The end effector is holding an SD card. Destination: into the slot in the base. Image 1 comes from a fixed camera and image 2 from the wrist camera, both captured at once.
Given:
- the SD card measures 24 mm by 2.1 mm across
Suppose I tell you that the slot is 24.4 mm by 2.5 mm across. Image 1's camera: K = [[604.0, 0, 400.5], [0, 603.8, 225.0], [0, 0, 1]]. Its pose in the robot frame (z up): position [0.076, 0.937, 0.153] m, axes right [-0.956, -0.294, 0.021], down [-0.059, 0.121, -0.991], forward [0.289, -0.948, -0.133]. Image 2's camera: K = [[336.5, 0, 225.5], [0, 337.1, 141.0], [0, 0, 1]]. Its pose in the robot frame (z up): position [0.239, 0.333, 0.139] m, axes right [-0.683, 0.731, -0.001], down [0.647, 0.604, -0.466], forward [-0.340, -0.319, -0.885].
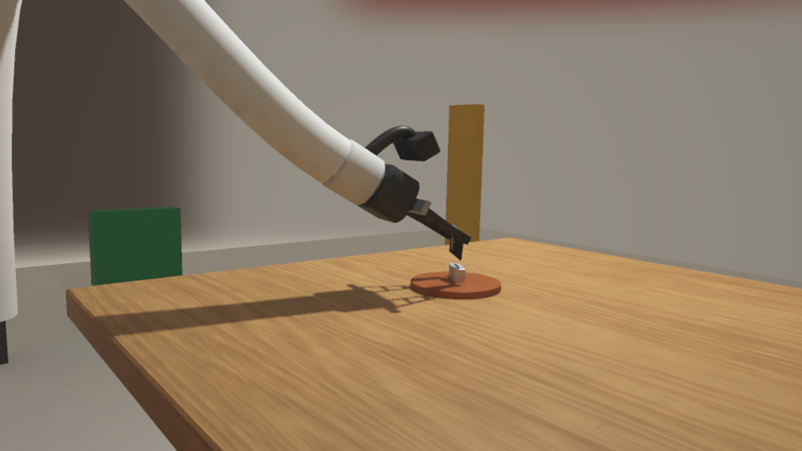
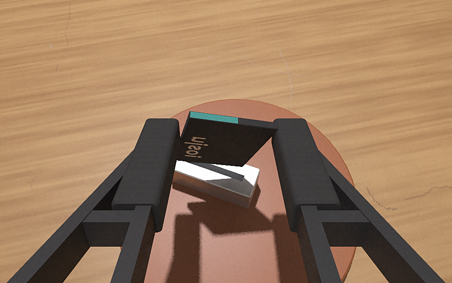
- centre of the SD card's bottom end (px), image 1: (455,255)
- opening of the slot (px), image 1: (457,266)
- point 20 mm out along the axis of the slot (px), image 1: (457,248)
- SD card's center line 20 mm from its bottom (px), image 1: (457,239)
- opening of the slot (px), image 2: (212,168)
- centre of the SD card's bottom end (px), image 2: (209,161)
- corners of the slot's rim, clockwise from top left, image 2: (184,154), (244,175), (242,181), (182,160)
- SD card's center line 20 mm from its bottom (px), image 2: (223,138)
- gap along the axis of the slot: 12 mm
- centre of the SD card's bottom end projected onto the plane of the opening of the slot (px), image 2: (210,173)
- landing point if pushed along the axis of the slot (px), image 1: (454,266)
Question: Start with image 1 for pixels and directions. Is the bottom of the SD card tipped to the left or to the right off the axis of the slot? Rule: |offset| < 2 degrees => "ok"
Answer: left
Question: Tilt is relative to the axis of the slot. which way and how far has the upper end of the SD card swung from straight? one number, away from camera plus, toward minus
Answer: -15.1°
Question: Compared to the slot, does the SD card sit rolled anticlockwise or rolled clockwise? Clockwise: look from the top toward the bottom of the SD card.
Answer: anticlockwise
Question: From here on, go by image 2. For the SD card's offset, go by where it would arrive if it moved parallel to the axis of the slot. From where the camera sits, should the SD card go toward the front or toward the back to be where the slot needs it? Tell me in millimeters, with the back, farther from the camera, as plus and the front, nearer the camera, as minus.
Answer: +2 mm
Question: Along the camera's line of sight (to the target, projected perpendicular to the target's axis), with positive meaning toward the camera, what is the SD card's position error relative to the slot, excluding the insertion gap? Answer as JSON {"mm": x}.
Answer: {"mm": 2}
